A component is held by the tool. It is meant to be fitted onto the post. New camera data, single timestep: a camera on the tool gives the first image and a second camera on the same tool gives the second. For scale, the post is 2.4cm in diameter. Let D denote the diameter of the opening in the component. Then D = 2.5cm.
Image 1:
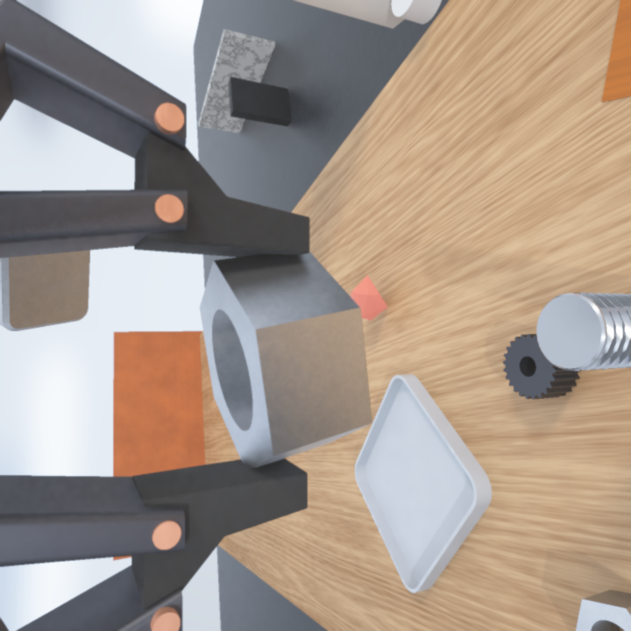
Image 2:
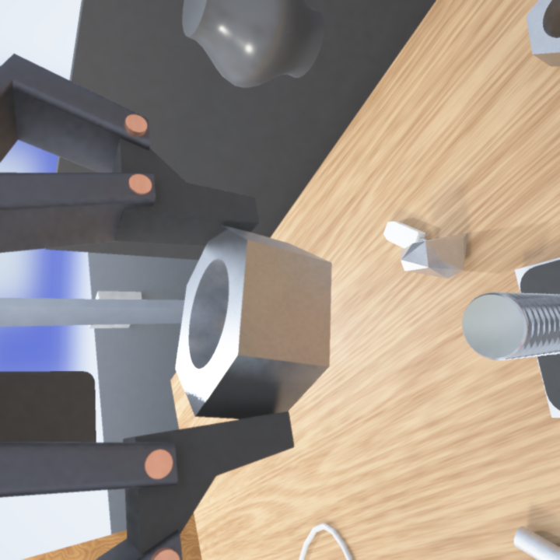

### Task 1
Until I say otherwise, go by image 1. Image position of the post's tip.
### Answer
(566, 331)

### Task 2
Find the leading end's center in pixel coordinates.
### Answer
(319, 348)

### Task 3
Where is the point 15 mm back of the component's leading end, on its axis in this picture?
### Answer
(255, 364)

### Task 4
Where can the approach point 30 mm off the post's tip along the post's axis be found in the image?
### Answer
(489, 332)

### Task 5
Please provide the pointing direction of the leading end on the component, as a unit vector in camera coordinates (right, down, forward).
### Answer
[0.88, -0.18, 0.43]

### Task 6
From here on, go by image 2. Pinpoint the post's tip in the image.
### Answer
(491, 326)

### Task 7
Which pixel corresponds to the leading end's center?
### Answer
(285, 326)

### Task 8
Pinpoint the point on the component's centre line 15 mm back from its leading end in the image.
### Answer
(229, 316)

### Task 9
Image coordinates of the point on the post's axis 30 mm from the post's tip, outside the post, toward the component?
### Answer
(436, 328)

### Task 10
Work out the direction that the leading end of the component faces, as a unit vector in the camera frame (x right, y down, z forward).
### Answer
[0.87, 0.20, 0.45]

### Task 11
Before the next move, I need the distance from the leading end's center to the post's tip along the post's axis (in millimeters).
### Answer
82.5

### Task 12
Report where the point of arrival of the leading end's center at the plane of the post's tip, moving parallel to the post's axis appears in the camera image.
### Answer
(477, 321)

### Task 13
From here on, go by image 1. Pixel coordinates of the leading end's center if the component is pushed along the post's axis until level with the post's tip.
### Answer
(579, 342)

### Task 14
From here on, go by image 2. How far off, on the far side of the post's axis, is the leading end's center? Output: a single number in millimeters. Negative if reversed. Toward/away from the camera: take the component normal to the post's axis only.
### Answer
+4.7

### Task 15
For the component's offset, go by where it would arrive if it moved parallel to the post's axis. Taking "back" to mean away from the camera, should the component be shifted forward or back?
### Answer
forward

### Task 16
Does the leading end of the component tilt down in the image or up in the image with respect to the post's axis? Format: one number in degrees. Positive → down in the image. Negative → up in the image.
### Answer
+10

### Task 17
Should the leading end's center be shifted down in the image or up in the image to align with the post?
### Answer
down

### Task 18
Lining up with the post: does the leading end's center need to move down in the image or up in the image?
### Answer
down

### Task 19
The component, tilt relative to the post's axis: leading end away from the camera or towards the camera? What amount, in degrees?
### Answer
5° towards
